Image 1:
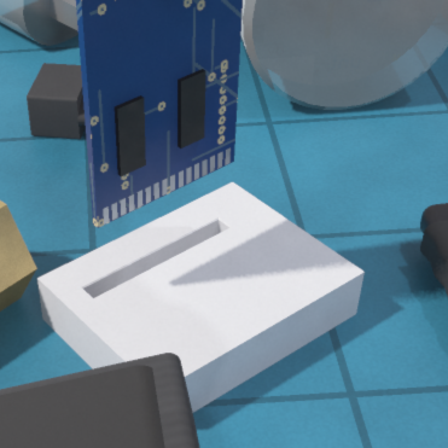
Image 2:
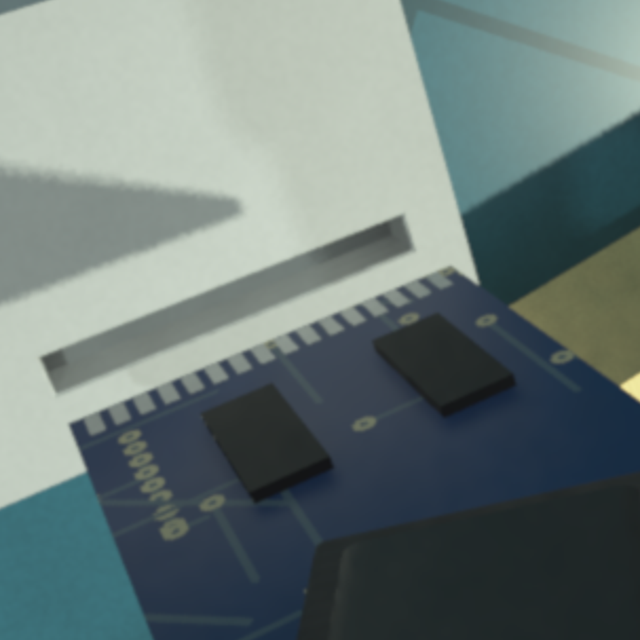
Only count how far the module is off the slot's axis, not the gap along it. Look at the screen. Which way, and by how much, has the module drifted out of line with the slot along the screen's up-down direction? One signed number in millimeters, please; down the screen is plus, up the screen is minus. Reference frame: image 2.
-1 mm

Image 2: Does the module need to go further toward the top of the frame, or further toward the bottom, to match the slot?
Further toward the bottom

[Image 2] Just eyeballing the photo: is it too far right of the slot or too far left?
It's too far left.

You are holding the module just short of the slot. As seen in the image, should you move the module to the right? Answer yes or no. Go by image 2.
Yes
